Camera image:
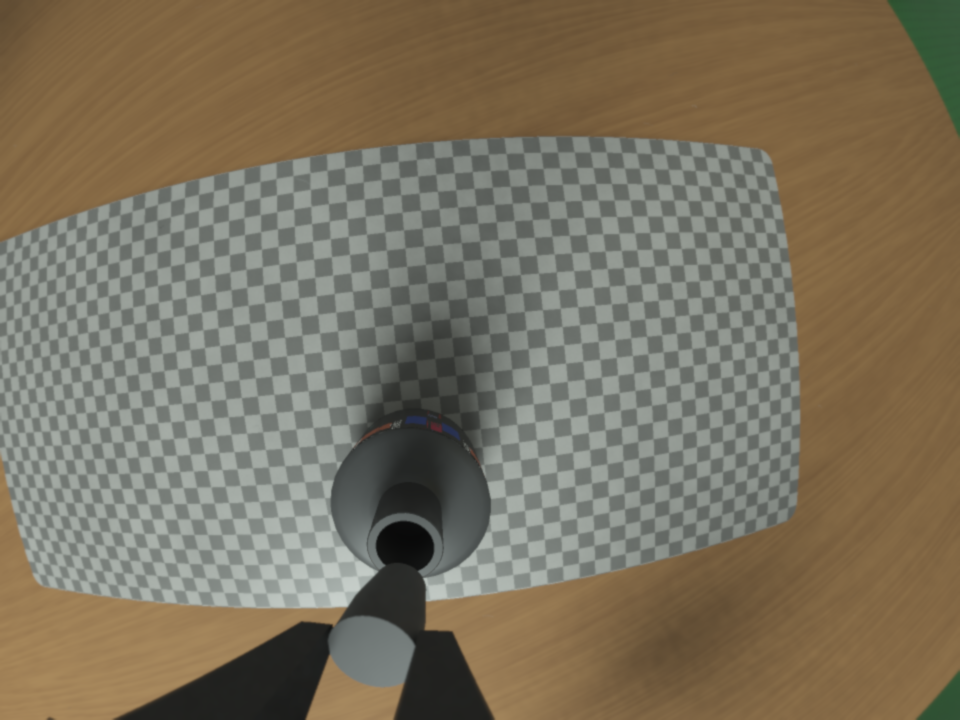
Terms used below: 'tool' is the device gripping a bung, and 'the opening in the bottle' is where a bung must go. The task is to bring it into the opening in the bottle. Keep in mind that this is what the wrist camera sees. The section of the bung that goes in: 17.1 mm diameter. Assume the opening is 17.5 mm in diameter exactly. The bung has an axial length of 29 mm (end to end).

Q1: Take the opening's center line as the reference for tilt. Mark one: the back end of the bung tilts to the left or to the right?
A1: left
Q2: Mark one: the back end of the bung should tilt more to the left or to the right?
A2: right
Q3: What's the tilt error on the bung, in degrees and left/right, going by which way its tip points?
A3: 8° right
